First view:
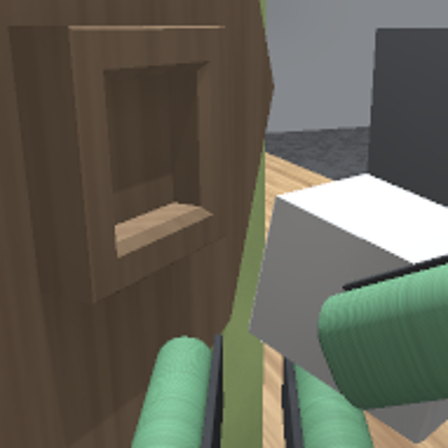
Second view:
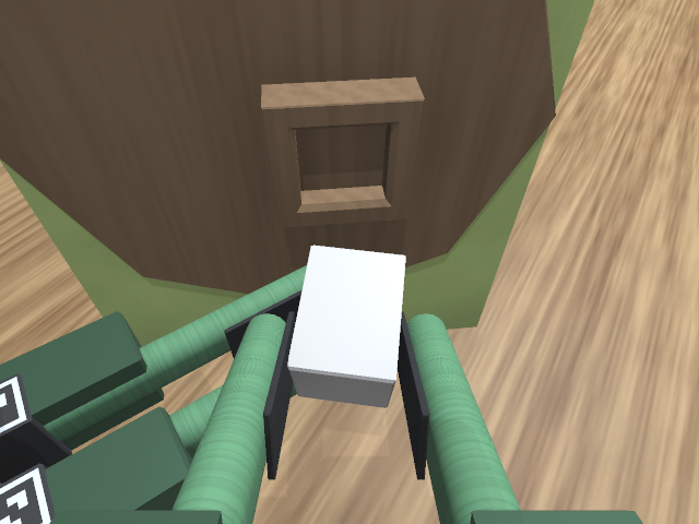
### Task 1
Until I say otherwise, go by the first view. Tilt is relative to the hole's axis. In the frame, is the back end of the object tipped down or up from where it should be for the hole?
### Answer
down
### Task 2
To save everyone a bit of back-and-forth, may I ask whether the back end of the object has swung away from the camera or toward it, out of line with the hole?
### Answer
Toward
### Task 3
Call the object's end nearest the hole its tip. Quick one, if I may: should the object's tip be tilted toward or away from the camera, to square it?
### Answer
Toward
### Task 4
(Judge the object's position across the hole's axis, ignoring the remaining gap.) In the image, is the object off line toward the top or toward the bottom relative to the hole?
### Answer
Toward the bottom
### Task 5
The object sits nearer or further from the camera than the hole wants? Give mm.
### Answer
Further, 5.2 mm.
